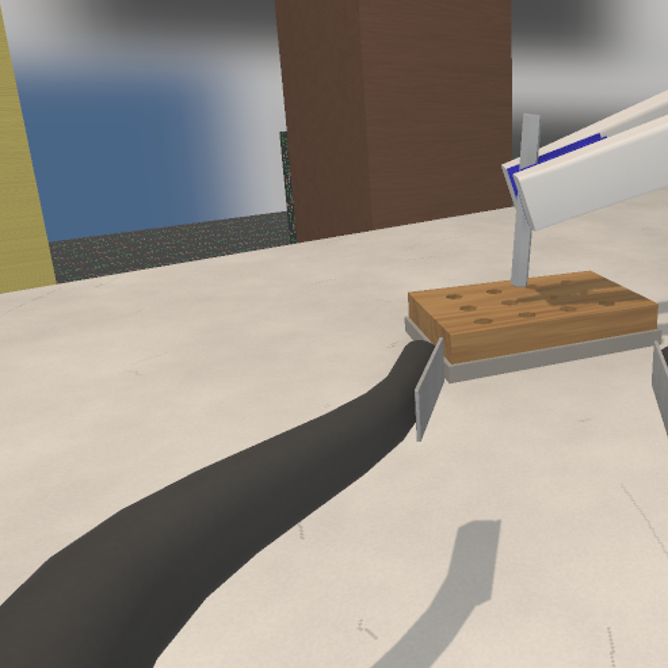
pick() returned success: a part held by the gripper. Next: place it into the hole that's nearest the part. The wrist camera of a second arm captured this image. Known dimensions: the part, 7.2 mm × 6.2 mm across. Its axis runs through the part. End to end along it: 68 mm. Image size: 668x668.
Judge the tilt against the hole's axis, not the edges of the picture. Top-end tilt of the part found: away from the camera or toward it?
The top end is tilted 5° toward the camera.

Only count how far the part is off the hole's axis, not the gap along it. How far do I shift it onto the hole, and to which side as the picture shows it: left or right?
3.7 mm to the left

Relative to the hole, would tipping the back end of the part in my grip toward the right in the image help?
No
